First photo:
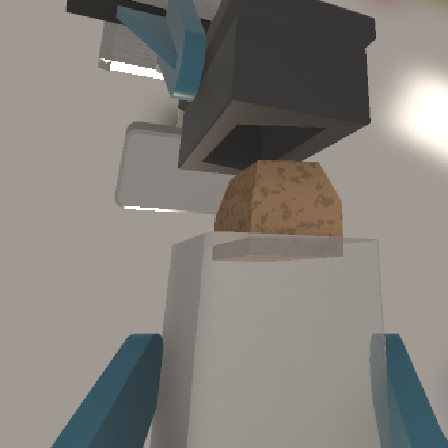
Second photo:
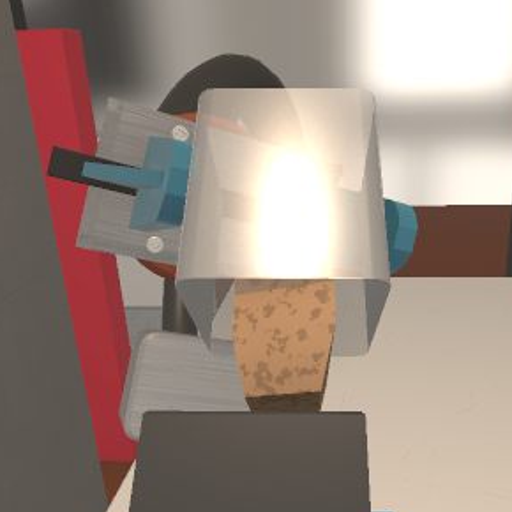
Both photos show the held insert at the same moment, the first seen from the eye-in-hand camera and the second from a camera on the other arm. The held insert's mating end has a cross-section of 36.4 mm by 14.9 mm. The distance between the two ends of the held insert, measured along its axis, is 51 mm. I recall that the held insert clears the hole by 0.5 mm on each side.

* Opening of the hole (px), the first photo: (256, 150)
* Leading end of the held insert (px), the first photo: (267, 173)
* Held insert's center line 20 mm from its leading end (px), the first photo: (263, 272)
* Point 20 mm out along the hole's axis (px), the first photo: (252, 247)
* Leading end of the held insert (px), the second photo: (284, 410)
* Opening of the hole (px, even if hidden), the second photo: (267, 441)
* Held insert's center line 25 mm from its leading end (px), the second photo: (287, 269)
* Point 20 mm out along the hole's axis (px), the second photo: (271, 320)
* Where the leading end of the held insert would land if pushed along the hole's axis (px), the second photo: (284, 441)
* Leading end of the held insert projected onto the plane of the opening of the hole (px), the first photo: (267, 152)

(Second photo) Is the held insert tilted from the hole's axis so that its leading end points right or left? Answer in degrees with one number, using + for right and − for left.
0

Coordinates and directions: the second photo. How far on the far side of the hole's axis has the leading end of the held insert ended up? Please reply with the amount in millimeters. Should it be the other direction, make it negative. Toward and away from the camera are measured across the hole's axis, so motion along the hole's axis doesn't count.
0

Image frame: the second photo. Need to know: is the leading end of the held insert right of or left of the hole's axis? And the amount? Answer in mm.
3 mm right
